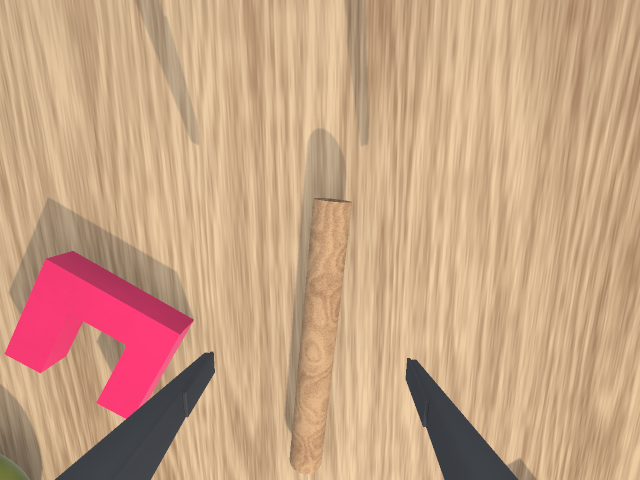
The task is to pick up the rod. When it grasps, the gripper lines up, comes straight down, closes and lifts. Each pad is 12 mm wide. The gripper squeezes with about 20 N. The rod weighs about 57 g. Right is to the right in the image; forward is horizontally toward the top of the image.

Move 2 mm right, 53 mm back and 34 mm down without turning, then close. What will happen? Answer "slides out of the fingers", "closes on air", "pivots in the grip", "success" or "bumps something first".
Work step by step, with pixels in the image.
Open fingertips: (242, 403) and (392, 409)
Their height above the table: 33 mm
Way in: clear.
Between the pads: nothing. They close 8 mm short of it.
Answer: closes on air

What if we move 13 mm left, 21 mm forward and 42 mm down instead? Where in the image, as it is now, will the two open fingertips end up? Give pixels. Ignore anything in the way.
(216, 293) and (370, 297)

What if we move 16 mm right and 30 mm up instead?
(223, 405) and (462, 414)

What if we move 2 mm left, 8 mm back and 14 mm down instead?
(221, 358) and (395, 364)

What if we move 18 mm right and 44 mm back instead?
(252, 435) and (435, 442)

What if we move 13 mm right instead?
(239, 362) and (432, 368)

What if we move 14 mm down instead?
(223, 347) and (400, 353)

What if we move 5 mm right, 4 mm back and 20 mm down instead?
(236, 346) and (406, 352)

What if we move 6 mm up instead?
(210, 368) and (408, 375)
